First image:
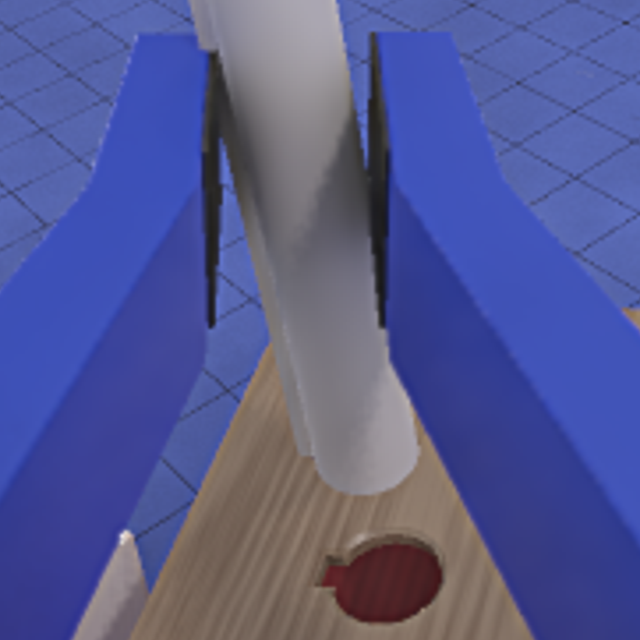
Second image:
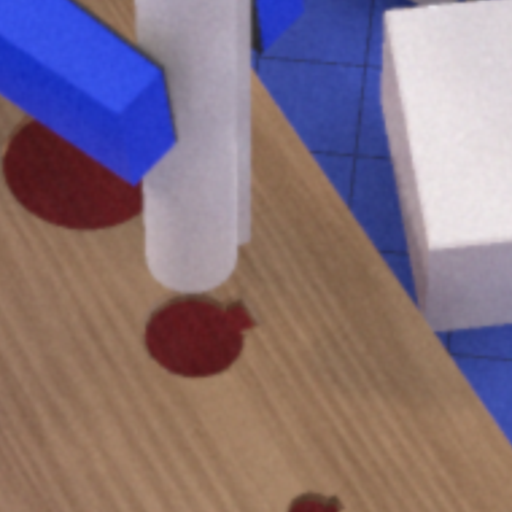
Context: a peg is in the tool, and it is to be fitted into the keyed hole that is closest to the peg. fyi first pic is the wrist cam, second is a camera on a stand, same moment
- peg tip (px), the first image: (366, 454)
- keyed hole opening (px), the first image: (386, 574)
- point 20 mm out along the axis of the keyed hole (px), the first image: (354, 463)
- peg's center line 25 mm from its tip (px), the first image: (335, 302)
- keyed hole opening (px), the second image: (194, 332)
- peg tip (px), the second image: (191, 254)
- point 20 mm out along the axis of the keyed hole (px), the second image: (202, 256)
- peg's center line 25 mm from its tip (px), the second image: (189, 151)
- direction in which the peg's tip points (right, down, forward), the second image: [-0.01, 0.58, 0.82]
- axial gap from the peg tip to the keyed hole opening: 0.0216 m
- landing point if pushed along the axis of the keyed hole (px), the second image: (183, 338)
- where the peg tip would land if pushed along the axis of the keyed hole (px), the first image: (400, 575)
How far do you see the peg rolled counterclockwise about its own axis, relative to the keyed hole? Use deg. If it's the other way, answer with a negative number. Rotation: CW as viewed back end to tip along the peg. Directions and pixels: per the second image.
-2
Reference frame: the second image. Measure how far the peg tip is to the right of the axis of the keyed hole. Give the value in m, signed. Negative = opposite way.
-0.0016
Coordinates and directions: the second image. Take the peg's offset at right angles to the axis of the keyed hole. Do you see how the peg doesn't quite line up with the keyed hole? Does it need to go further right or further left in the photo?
It needs to go further right.
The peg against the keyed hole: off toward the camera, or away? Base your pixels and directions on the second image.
toward the camera
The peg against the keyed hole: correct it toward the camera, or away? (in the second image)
away
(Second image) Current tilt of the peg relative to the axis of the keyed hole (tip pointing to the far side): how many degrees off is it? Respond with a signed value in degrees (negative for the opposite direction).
1
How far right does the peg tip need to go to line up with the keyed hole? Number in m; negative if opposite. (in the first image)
-0.0017
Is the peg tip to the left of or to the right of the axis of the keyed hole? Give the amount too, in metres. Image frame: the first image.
0.0017 m right
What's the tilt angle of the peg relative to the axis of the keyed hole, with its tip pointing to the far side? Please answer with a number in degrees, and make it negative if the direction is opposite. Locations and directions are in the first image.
3
